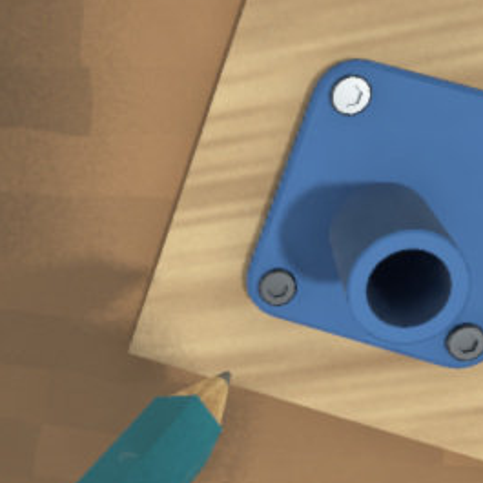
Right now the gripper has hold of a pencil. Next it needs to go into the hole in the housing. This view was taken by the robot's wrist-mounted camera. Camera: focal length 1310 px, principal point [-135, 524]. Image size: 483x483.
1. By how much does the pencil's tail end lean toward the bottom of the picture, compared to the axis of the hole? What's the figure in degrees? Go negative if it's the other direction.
+5
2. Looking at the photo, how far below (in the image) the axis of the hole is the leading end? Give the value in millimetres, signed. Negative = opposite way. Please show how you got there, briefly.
Leading end at [227, 374], hole at [408, 288]
Gap along the axis ≈ 16.2 mm
Pushed straight in, it lands at [228, 343]
Its miss has a component of 65.8 px toward the bottom of the picture
Scale that way ≈ 6.96 px/mm
Offset = 65.8 / 6.96 = 9.5 mm
Final answer: +9.5
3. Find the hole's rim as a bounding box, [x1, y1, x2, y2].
[365, 248, 451, 327]
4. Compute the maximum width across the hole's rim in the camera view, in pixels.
87
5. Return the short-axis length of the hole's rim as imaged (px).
77
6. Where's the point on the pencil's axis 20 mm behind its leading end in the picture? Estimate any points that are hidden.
[182, 428]
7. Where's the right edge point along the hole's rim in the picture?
[451, 291]
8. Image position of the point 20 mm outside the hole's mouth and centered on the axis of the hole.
[425, 324]
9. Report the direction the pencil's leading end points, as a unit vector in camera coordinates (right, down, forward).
[0.49, -0.42, 0.76]
